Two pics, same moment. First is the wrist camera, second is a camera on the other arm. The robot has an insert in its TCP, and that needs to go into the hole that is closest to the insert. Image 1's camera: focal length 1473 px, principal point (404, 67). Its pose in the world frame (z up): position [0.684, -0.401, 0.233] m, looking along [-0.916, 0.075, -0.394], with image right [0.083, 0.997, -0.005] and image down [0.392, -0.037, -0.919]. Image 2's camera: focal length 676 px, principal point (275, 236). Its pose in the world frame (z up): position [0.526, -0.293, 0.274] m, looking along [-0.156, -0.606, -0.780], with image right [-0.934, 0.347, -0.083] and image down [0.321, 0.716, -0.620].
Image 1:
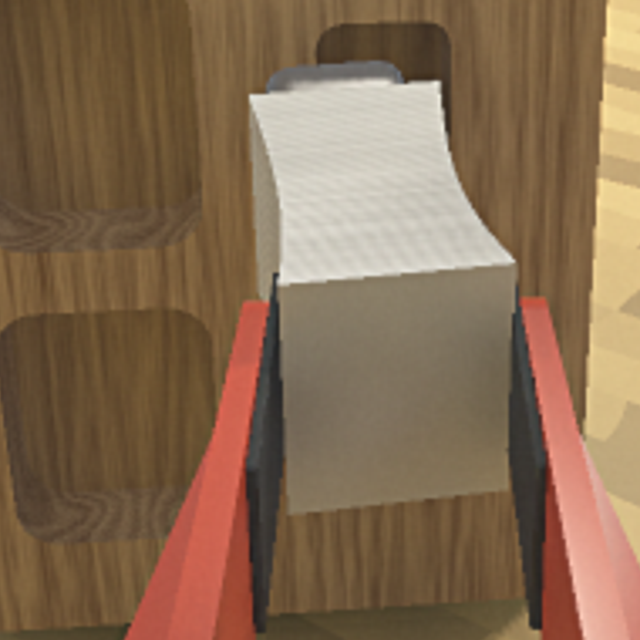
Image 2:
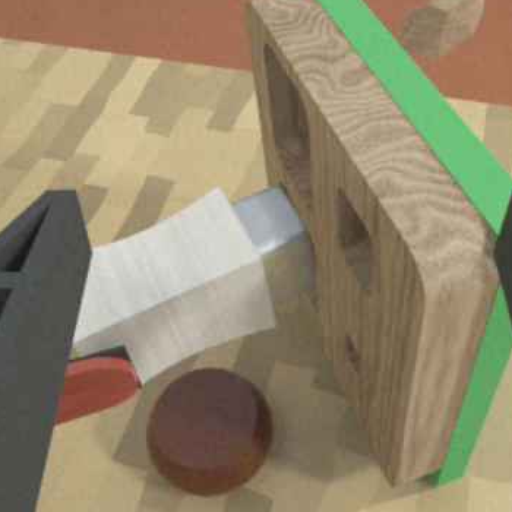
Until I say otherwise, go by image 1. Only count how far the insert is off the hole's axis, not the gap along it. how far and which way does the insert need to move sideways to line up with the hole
7.9 mm right
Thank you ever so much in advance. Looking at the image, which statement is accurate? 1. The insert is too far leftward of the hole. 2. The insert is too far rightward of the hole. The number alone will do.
1
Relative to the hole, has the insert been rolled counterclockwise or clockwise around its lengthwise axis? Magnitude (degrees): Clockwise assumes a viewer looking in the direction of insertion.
0°
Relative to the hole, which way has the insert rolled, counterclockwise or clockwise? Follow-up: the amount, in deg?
0°
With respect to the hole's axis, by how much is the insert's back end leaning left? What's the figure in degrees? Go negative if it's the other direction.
-4
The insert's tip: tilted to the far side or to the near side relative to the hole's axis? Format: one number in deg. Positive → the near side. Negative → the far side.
3
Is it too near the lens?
Yes
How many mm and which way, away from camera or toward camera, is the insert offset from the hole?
0.9 mm toward the camera.
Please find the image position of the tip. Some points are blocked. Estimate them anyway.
(334, 142)
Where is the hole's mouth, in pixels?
(384, 105)
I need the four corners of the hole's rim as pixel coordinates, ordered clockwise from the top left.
(314, 24), (451, 20), (450, 181), (319, 187)
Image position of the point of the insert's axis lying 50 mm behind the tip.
(388, 349)
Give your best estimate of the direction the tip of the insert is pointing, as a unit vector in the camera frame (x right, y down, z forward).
[-0.16, -0.42, 0.89]
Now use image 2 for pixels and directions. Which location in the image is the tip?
(297, 236)
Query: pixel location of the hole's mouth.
(354, 244)
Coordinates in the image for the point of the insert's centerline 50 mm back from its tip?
(112, 319)
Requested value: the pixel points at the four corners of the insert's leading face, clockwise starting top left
(276, 180), (309, 231), (317, 289), (286, 240)
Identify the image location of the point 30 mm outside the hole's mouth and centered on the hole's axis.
(241, 283)
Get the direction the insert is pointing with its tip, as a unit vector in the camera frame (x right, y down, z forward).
[0.90, -0.40, 0.17]
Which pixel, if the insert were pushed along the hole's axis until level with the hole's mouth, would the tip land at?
(341, 221)
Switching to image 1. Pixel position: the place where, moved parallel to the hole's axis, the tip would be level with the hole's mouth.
(331, 107)
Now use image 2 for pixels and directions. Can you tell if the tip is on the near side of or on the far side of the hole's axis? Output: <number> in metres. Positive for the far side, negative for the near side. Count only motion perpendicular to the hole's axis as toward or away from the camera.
0.0047
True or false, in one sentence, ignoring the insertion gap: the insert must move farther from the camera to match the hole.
False, it must not move farther from the camera.
